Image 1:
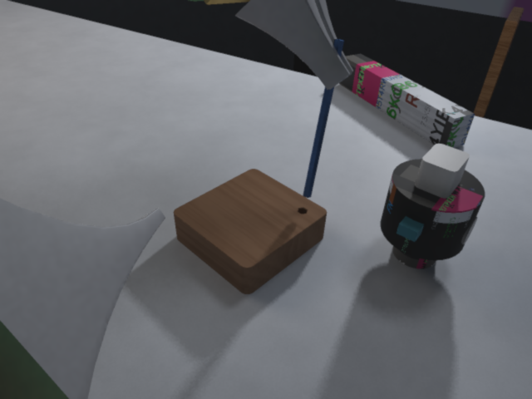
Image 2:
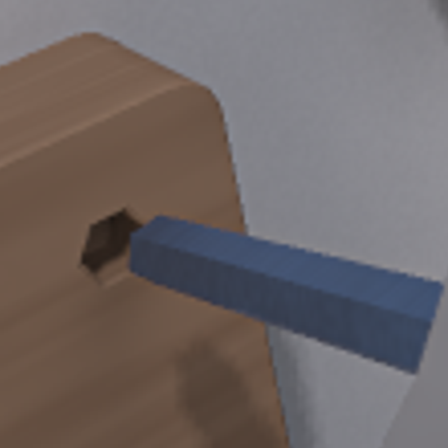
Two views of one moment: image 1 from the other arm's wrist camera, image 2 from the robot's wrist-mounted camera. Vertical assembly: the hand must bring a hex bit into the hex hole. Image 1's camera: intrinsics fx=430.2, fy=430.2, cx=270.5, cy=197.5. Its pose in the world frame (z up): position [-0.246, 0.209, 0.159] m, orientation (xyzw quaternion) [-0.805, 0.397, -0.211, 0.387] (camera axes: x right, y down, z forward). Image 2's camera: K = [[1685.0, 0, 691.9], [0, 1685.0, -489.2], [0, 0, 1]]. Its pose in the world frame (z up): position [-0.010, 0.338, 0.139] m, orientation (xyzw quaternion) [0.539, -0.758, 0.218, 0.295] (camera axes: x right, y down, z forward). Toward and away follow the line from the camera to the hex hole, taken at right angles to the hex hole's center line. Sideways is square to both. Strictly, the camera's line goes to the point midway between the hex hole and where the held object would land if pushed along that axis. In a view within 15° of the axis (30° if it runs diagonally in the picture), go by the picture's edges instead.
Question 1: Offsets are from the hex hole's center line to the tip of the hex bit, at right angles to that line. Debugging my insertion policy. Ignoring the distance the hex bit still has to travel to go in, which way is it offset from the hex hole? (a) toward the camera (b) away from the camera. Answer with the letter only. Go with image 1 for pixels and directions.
b
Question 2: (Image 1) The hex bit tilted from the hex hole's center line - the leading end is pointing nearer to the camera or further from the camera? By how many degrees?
15° nearer
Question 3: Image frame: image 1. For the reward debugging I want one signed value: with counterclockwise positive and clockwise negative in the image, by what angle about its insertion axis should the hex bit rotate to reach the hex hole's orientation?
-11°
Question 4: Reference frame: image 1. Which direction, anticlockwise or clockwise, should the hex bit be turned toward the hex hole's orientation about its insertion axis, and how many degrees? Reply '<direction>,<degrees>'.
clockwise,11
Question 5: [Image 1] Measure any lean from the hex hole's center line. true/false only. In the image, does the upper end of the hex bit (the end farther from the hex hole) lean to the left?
false
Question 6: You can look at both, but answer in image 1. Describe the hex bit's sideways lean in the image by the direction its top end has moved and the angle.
Right, 5°
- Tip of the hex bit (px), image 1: (306, 196)
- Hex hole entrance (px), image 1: (302, 210)
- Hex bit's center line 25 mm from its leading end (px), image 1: (315, 152)
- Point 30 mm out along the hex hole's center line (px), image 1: (307, 165)
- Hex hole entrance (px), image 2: (116, 246)
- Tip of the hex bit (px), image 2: (157, 249)
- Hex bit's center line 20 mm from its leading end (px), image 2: (246, 275)
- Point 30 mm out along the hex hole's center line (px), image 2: (307, 382)
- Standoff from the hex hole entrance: 9 mm
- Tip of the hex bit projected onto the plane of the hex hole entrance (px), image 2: (108, 216)
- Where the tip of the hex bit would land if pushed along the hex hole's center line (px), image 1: (305, 208)
